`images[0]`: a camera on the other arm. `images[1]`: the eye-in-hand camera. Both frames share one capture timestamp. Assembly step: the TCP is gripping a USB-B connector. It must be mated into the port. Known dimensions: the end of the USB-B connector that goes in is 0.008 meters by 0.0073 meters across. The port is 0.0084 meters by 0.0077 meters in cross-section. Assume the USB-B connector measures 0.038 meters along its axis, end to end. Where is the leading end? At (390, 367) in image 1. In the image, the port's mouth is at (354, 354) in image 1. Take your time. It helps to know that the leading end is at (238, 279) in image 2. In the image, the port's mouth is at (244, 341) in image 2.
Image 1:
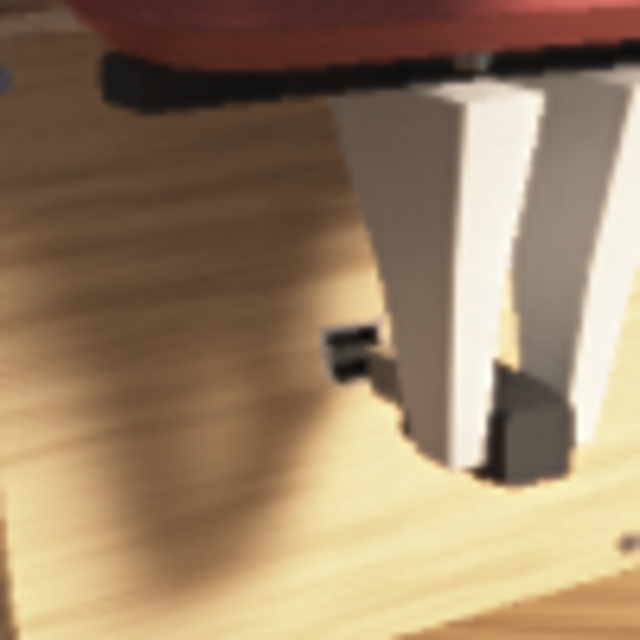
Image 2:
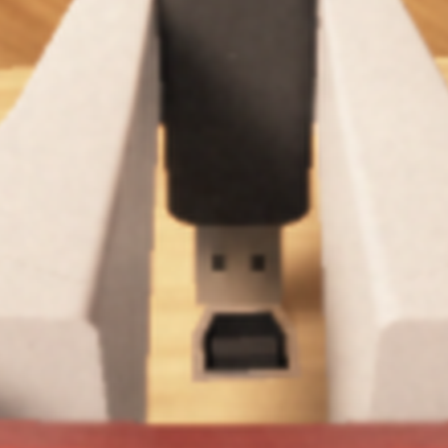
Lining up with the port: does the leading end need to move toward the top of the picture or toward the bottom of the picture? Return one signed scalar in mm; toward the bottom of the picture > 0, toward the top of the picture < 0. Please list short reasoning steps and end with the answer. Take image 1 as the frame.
Leading end at (390, 367), port at (354, 354)
Gap along the axis ≈ 9.3 mm
Pushed straight in, it lands at (357, 352)
Its miss has a component of 3.7 px toward the top of the picture
Scale that way ≈ 6.99 px/mm
Offset = 3.7 / 6.99 = 0.5 mm
=> +0.5
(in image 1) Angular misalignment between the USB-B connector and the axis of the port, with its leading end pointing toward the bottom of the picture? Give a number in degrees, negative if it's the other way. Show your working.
Leading end at (390, 367)
30 mm back along its center line: (507, 429)
If it were straight, that would be at (507, 420)
The difference has a component of 7.5 px toward the bottom of the picture
At about 7.66 px/mm, that's 7.5 / 7.66 = 1.0 mm
Its rear end leans asin(1.0 / 30) = 2° that way, so its leading end points toward the top of the picture
=> -2
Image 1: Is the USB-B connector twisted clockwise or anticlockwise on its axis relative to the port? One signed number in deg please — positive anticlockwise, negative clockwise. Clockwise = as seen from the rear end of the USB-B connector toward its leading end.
-3
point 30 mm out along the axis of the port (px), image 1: (465, 405)
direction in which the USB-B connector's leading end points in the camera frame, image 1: [-0.63, -0.34, 0.69]
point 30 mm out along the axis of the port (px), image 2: (245, 107)
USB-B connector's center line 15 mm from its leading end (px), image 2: (238, 155)
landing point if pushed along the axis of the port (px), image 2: (238, 343)
